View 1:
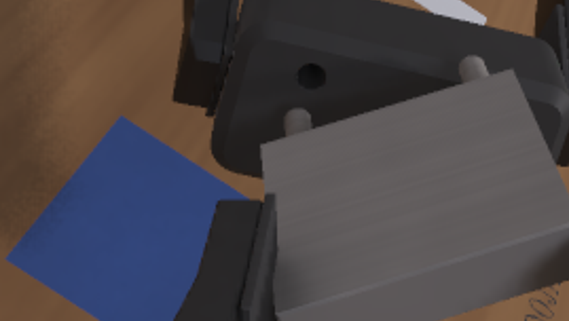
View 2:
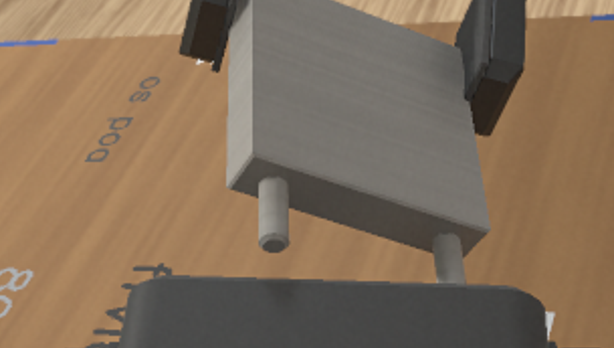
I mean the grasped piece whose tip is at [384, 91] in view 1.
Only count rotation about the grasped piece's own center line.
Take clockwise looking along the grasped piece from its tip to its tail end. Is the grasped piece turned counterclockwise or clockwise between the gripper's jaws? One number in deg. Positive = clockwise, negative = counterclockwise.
14
